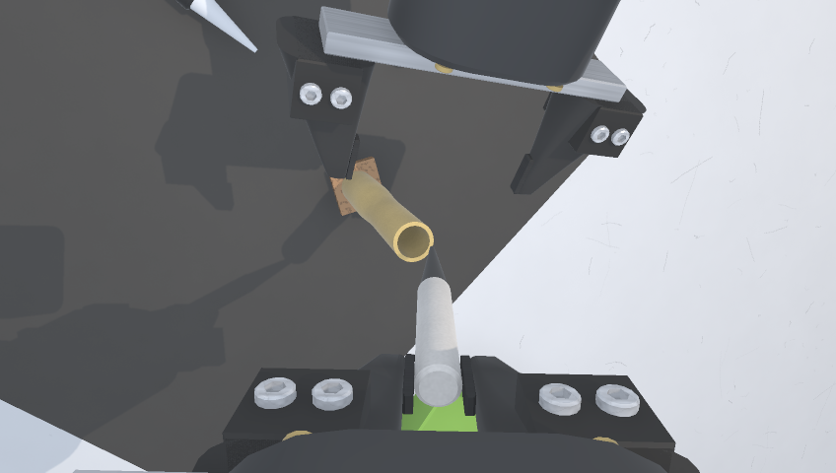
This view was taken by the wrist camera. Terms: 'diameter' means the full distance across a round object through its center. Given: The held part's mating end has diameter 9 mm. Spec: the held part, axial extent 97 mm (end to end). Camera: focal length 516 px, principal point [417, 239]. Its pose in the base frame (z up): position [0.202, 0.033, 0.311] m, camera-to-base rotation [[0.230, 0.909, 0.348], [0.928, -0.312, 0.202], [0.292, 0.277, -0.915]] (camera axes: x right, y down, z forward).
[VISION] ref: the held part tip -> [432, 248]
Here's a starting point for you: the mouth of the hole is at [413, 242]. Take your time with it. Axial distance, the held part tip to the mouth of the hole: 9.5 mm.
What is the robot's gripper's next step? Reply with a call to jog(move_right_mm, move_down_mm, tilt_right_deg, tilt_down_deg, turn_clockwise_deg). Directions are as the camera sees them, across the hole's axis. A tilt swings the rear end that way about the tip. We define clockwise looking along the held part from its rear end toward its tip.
jog(-4.5, 0.0, 18, 1, 0)
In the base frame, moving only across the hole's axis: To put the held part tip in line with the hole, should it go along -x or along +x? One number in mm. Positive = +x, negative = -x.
-1
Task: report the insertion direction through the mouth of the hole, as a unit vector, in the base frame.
[0.00, 0.00, -1.00]
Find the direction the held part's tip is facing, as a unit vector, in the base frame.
[0.09, 0.29, -0.95]
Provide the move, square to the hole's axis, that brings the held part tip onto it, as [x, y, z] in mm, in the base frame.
[-1.1, -4.3, 0.0]
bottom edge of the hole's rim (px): [413, 258]
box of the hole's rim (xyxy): [397, 225, 429, 258]
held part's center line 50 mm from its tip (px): [434, 298]
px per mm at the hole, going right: 2.4
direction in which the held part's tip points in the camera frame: [0.01, -0.27, 0.96]
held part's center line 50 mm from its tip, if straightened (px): [486, 298]
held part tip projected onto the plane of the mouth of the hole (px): [424, 241]
